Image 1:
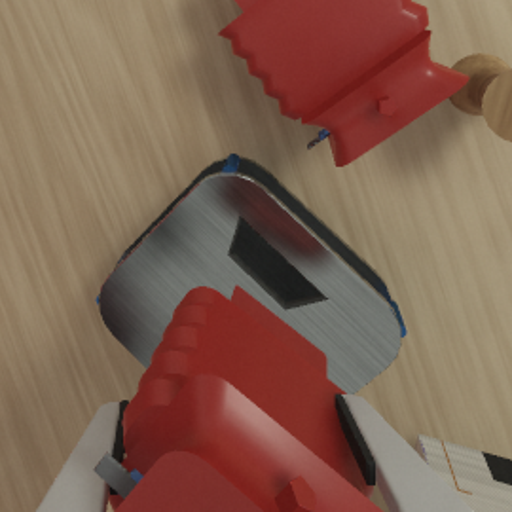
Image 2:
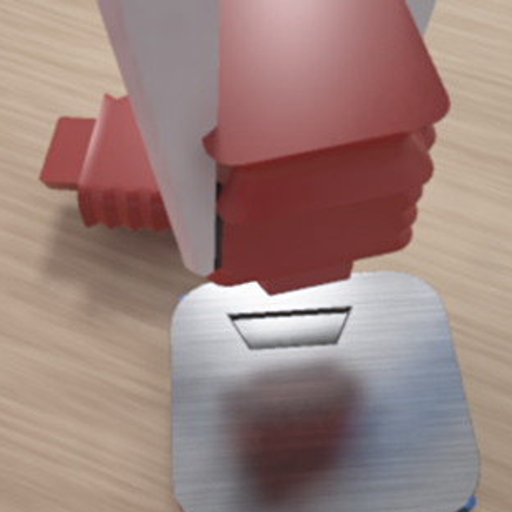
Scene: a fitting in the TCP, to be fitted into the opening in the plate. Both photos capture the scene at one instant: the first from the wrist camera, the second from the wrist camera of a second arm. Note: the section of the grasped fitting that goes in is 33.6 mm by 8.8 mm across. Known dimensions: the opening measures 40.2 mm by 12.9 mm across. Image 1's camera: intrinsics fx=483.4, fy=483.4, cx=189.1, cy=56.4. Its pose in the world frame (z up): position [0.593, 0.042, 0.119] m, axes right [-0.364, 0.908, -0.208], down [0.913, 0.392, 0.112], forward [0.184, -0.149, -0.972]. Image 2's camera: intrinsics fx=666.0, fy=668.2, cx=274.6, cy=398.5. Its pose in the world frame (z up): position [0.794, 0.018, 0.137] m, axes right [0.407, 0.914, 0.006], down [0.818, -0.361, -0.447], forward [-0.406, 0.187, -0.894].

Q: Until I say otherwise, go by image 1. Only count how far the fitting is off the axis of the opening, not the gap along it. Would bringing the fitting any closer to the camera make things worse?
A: No
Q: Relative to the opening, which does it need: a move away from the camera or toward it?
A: toward
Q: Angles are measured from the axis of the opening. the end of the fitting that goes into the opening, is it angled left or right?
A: right
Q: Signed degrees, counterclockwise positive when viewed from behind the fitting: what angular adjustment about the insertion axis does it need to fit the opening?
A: -8
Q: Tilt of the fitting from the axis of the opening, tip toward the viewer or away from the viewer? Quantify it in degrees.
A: 0 degrees
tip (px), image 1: [272, 327]
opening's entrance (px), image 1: [269, 269]
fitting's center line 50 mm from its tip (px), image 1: [246, 480]
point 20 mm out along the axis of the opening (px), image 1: [267, 302]
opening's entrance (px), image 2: [291, 328]
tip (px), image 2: [305, 276]
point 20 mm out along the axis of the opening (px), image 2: [293, 293]
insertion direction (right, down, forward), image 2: [-0.01, 0.45, 0.89]
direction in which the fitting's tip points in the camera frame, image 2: [0.04, 0.40, 0.92]
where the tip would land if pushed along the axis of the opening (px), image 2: [301, 328]
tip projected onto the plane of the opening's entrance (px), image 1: [275, 277]
